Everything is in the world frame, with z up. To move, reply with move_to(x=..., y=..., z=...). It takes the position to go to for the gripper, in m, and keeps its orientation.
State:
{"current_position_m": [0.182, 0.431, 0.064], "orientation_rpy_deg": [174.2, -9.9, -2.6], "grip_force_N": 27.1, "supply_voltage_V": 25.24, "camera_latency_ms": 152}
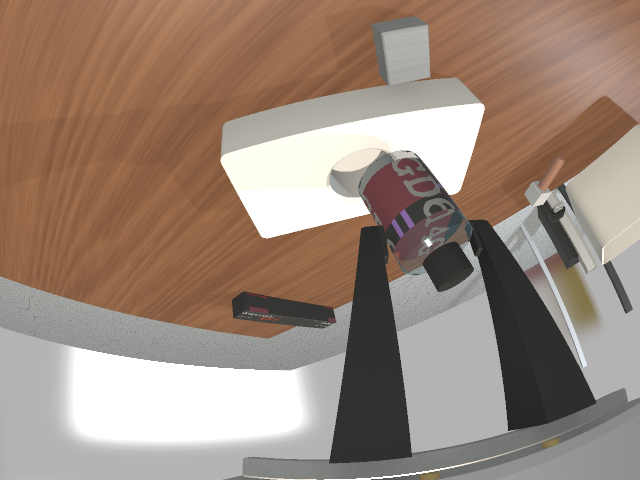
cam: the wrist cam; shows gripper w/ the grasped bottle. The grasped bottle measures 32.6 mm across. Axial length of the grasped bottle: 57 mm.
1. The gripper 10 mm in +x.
move_to(x=0.192, y=0.431, z=0.064)
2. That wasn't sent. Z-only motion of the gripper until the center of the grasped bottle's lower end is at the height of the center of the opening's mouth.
move_to(x=0.182, y=0.431, z=0.056)
